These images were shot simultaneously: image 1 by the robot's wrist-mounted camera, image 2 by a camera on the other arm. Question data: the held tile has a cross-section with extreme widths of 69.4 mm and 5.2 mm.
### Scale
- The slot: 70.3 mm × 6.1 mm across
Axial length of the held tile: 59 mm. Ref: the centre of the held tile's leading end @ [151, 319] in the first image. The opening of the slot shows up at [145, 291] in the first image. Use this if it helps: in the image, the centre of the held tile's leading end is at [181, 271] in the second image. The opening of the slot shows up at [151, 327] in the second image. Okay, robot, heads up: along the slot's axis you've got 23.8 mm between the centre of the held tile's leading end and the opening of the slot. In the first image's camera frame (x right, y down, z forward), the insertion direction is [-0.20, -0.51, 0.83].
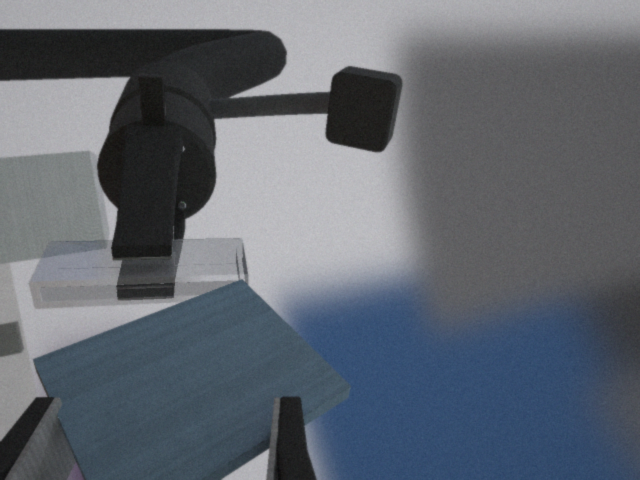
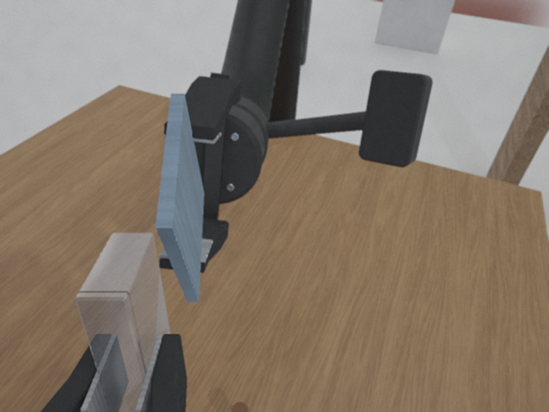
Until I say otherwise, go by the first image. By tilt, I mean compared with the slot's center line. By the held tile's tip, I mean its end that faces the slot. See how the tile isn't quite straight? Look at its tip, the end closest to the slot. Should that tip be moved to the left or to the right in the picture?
Right

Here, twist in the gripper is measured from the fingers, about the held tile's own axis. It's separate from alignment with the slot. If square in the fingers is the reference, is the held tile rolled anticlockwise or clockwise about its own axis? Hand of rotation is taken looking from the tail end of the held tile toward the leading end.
Clockwise

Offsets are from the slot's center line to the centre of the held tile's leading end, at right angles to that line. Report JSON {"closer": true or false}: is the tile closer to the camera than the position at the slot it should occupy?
{"closer": true}

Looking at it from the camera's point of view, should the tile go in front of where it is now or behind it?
behind
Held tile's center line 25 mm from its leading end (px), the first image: [187, 368]
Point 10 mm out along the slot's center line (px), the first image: [142, 308]
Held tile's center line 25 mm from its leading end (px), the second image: [185, 215]
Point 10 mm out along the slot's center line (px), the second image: [158, 306]
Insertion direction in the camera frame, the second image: [0.00, 0.50, -0.86]
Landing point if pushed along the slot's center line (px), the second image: [168, 318]
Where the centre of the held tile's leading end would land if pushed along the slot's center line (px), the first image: [155, 276]

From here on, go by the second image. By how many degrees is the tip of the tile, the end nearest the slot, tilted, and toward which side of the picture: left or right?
11° to the right

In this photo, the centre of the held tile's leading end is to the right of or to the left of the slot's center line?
Right

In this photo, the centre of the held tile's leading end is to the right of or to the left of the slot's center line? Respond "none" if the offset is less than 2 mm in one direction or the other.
Right

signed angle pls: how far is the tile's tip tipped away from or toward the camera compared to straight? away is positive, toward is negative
+26°
